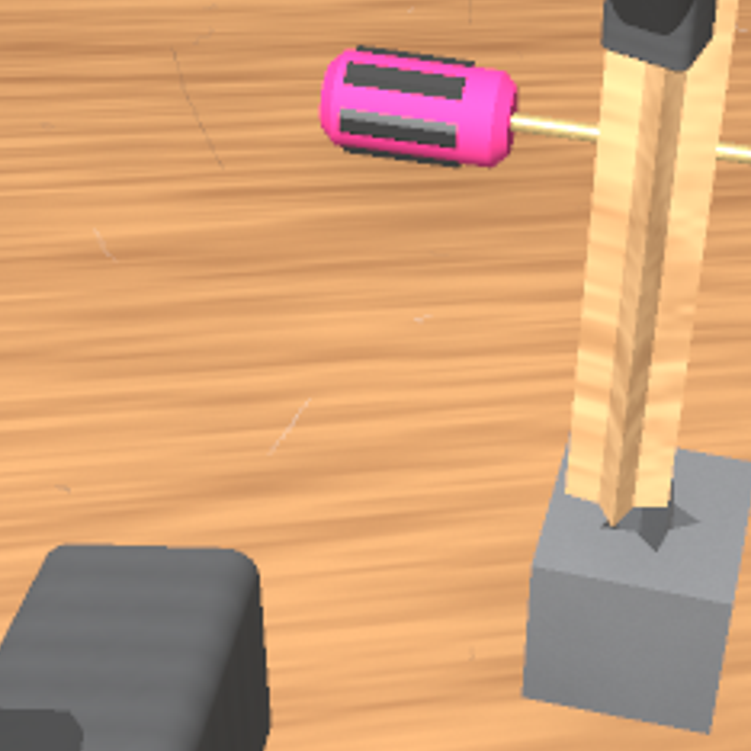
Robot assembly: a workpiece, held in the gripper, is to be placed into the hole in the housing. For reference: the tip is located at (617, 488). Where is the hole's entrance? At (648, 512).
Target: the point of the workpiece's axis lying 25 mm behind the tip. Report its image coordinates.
(632, 361)
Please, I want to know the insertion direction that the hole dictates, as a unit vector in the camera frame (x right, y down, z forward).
[-0.09, 0.77, 0.63]
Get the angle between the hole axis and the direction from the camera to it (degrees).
43
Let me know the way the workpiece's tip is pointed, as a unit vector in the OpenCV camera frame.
[-0.09, 0.79, 0.60]
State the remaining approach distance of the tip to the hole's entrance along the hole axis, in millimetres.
10.2 mm
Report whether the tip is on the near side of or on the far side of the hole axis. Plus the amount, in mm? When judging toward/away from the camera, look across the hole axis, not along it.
5.3 mm to the near side
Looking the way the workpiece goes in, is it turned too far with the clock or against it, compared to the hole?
With it
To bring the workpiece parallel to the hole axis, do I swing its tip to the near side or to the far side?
Far side
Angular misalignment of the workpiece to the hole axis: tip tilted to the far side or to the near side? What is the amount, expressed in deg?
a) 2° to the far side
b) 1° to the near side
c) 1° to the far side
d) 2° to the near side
d
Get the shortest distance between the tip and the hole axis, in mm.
7.3
